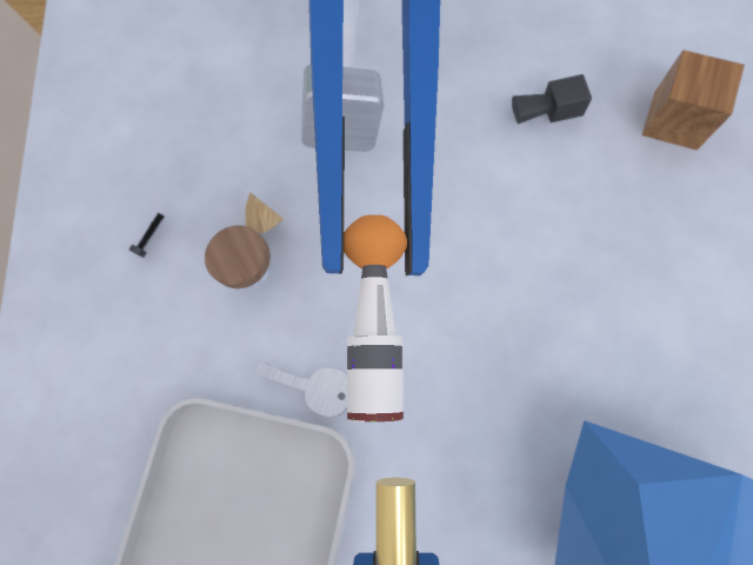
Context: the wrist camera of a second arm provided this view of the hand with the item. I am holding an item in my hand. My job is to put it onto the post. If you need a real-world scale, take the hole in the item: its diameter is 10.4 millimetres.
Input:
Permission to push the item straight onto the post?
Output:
Not yet. Move the item 5.1 mm right and 7.6 mm toward the camera. Then slide it straight on.
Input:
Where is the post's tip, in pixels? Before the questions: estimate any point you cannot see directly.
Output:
[395, 481]
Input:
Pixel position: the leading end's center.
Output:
[375, 419]
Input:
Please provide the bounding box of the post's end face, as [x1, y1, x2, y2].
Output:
[375, 477, 415, 486]
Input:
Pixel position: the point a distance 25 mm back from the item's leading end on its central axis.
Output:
[374, 323]
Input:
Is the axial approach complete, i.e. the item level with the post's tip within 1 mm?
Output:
No
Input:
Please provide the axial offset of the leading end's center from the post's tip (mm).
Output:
13.9 mm
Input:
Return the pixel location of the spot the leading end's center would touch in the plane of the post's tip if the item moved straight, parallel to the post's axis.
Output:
[375, 475]
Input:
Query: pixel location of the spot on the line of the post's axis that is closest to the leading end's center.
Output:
[395, 422]
